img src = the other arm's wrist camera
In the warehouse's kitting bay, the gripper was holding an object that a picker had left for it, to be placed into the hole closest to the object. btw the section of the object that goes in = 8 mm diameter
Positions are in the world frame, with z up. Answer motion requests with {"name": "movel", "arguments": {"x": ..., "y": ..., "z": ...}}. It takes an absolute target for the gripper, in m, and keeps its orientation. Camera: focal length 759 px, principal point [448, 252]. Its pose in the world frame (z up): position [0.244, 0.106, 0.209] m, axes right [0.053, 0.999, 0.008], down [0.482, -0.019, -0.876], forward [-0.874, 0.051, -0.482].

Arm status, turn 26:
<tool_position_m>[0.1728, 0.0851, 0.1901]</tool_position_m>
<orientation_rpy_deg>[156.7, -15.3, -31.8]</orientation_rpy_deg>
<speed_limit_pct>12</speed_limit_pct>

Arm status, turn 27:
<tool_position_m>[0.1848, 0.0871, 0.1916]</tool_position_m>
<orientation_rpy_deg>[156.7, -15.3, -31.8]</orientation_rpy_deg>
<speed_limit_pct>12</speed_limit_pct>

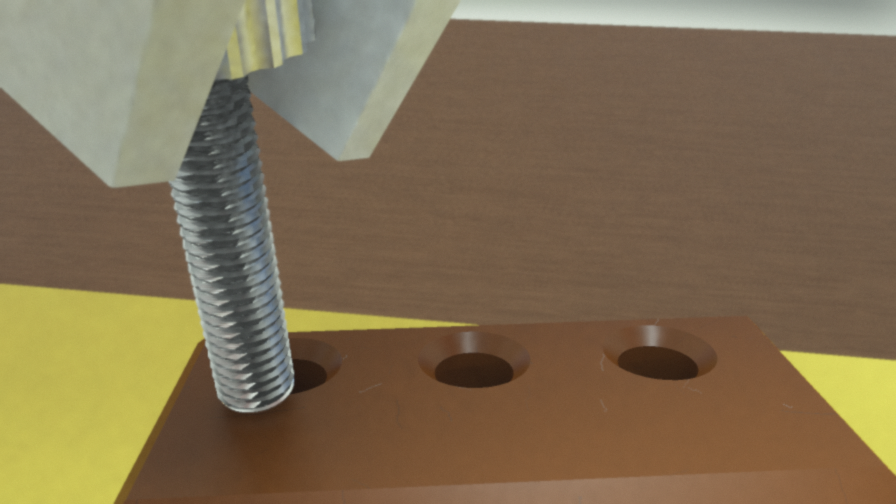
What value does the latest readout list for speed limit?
12%

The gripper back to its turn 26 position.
{"name": "movel", "arguments": {"x": 0.1728, "y": 0.0851, "z": 0.1901}}

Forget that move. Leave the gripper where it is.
{"name": "movel", "arguments": {"x": 0.1848, "y": 0.0871, "z": 0.1916}}
